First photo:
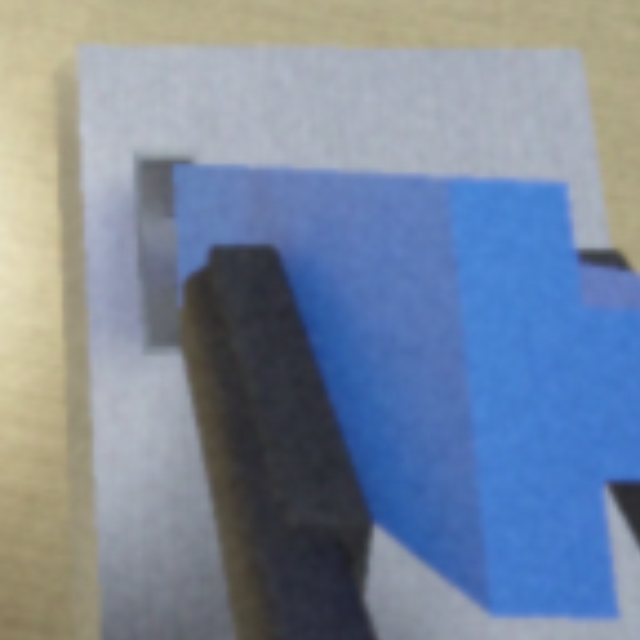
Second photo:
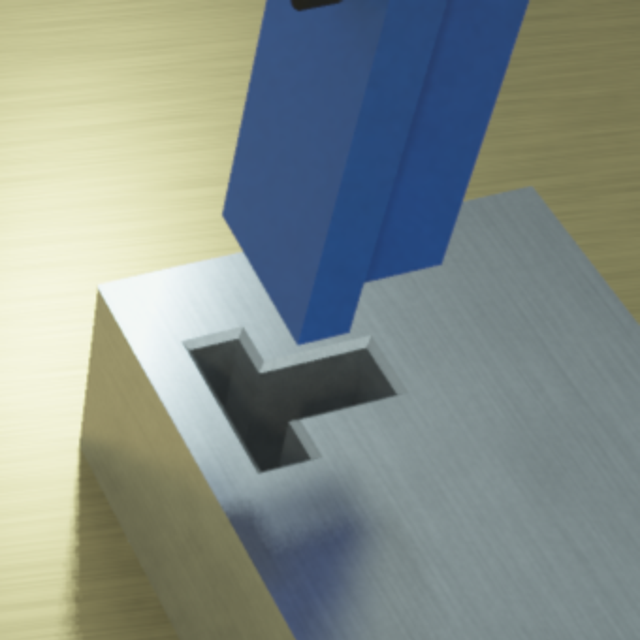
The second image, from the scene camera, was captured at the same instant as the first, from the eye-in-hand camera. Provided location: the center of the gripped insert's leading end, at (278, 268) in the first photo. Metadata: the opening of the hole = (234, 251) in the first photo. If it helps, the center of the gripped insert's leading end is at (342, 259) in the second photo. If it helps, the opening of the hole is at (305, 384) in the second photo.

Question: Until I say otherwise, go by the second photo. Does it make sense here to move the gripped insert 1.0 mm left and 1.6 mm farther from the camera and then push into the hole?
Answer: Not yet. Swing the gripped insert's back end 3° farther from the camera, pivoting on its tip. Then make that move, and push it straight in.
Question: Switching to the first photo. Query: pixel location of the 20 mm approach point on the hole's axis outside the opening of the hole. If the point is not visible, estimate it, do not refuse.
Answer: (269, 251)
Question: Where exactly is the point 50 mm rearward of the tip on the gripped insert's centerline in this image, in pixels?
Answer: (415, 312)
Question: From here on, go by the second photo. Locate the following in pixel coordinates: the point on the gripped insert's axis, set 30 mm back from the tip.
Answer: (395, 68)
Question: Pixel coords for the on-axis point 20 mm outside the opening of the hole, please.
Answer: (330, 271)
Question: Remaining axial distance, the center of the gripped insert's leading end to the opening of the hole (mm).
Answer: 23.8 mm
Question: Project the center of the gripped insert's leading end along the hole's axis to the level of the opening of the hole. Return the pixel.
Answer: (310, 394)
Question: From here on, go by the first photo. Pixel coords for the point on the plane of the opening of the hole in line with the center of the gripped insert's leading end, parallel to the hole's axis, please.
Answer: (235, 266)
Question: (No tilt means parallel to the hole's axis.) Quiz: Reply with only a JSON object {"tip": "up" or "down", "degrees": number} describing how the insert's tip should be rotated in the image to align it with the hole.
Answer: {"tip": "down", "degrees": 3}
